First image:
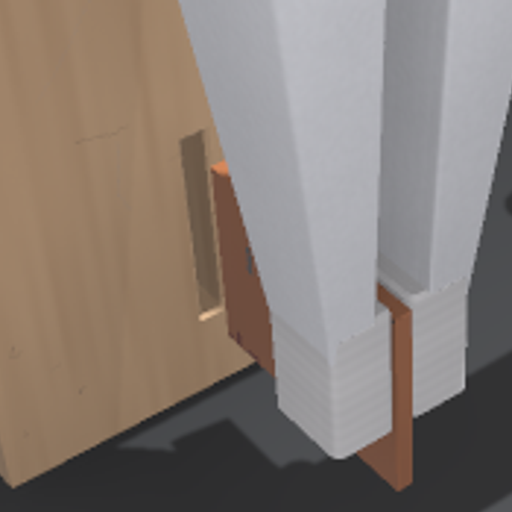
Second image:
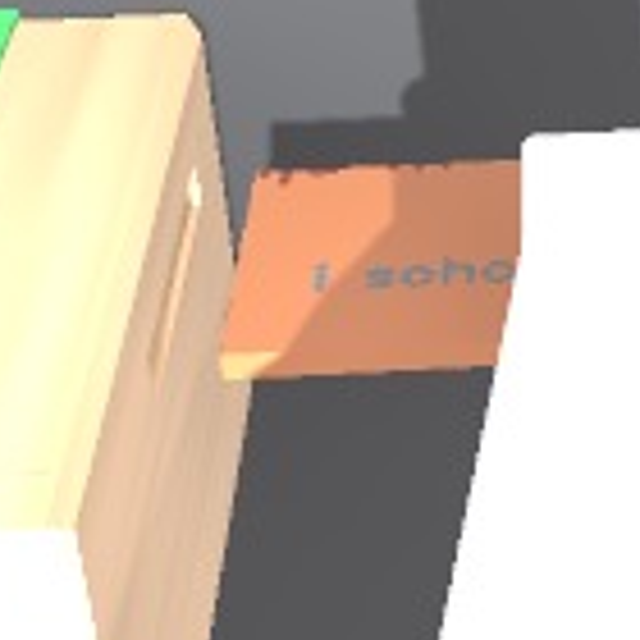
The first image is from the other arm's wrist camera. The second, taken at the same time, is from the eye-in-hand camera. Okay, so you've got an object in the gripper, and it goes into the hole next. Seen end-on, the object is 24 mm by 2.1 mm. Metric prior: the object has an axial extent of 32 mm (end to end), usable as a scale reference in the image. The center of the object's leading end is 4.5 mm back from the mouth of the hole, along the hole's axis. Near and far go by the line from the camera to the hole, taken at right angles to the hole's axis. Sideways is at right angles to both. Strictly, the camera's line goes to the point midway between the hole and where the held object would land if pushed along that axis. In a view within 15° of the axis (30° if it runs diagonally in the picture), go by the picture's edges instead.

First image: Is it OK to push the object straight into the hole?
Yes. It's lined up and straight, so slide it straight in.
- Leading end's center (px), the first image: (226, 250)
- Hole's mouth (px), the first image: (204, 228)
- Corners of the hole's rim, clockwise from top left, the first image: (182, 142), (205, 132), (223, 306), (203, 316)
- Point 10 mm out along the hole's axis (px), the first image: (255, 272)
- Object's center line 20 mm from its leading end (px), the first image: (334, 343)
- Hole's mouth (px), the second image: (175, 276)
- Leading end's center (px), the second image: (238, 270)
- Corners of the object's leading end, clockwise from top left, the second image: (254, 172), (257, 195), (221, 380), (217, 355)
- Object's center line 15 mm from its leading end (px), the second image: (445, 259)
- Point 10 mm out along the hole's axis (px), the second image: (314, 268)
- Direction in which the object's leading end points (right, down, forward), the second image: [-1.00, 0.05, -0.06]
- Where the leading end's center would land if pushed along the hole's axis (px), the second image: (176, 273)
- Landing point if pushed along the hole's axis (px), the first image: (204, 230)
